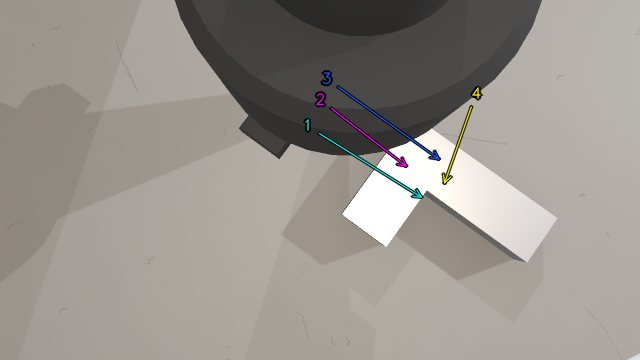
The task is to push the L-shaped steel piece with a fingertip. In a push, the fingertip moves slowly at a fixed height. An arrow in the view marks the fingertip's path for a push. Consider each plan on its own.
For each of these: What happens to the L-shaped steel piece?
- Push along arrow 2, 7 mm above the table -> It slides along with almost no turn.
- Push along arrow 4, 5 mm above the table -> It slides along with almost no turn.
